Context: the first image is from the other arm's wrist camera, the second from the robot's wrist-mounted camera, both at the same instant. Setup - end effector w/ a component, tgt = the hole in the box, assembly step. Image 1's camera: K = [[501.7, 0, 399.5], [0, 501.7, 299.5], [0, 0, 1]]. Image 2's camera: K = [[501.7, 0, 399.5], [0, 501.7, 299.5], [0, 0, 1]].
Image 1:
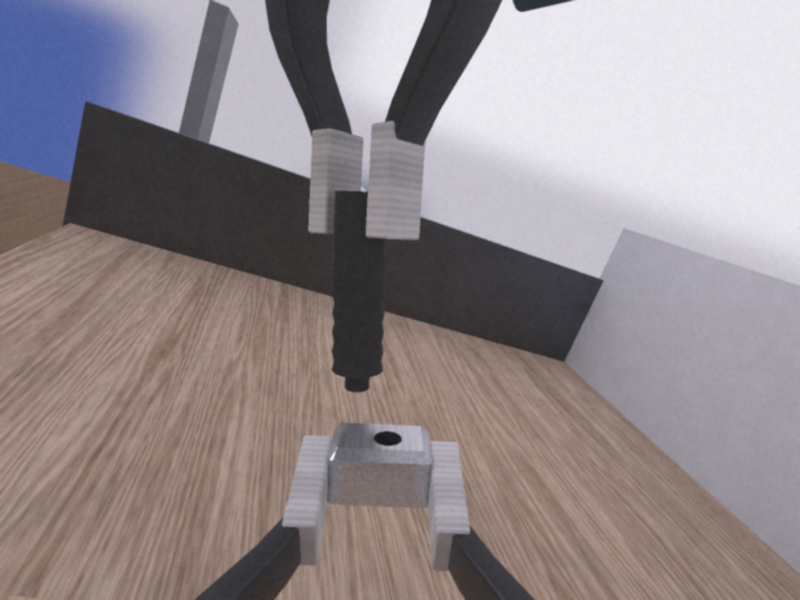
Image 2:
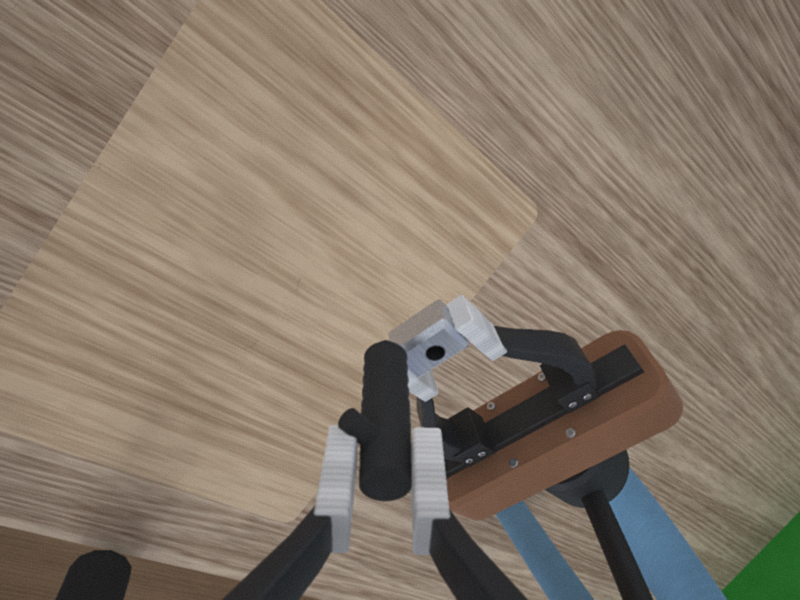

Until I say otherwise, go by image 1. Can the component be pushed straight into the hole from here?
No. Tilt the component's tail end 3° toward the viewer, pivoting on its tip. Move the component 9.8 mm to the right and 19.5 mm toward the viewer. Then guide it straight in.
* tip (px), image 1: (357, 387)
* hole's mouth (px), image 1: (387, 438)
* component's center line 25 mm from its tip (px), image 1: (358, 310)
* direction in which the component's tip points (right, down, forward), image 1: [-0.03, 0.98, 0.21]
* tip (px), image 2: (385, 347)
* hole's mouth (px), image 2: (435, 353)
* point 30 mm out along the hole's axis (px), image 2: (446, 408)
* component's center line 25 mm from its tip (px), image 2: (385, 394)
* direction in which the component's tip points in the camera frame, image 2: [-0.02, -0.54, 0.84]
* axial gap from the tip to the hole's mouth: 6.0 mm
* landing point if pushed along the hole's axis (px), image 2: (384, 338)
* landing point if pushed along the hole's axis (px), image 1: (356, 405)

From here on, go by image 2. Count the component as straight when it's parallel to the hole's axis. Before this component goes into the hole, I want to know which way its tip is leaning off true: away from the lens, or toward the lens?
Away from the lens

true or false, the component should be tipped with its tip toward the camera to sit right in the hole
true
